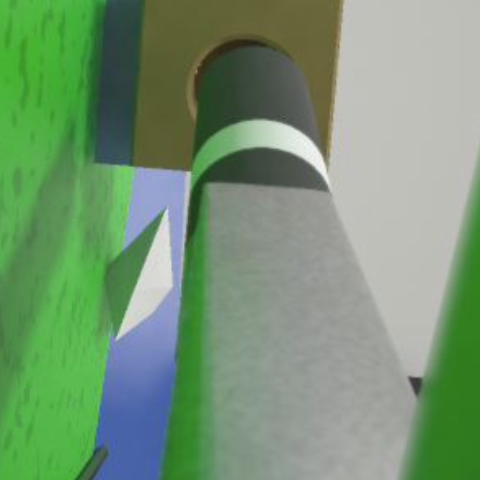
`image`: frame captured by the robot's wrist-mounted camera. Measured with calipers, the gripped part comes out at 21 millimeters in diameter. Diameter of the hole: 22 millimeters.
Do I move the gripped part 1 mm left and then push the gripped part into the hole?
Not yet. Tilt the gripped part's rear end 21 degrees up in the image, pivoting on its tip. Then make that move, and push it straight in.
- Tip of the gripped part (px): (253, 96)
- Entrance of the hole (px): (244, 91)
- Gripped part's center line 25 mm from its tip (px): (257, 161)
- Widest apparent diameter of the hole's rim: 106 px
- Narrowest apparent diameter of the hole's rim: 104 px
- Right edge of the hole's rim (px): (297, 91)
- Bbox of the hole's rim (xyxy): [192, 38, 297, 143]
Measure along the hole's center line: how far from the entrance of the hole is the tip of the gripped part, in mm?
Hard to tell when looking along the axis: probably 10 to 27 mm. A side view would settle it.
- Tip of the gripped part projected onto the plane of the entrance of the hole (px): (250, 92)
